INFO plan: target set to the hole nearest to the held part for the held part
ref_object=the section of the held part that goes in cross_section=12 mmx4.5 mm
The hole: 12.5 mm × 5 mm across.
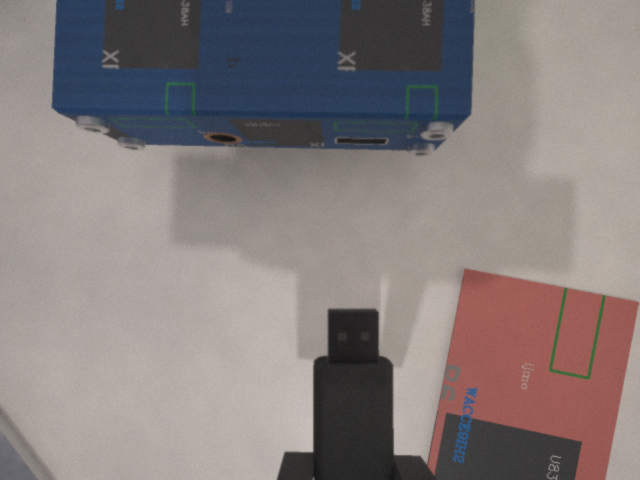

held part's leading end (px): (352, 310)
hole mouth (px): (361, 141)
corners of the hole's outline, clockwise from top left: (336, 137), (387, 138), (384, 144), (336, 143)
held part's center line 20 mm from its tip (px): (352, 394)
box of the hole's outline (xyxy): [336, 137, 387, 144]
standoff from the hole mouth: 41.9 mm
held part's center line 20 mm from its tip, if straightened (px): (349, 394)
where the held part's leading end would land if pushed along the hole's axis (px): (358, 135)
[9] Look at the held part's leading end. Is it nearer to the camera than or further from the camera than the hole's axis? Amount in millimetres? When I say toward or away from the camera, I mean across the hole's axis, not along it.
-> nearer, 5.0 mm
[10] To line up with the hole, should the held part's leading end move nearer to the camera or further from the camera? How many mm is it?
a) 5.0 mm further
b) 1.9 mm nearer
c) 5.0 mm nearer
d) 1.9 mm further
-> a
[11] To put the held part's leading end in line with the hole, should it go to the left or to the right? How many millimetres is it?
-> right, 0.7 mm
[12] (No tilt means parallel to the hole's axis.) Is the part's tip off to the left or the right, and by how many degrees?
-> The left, 2°
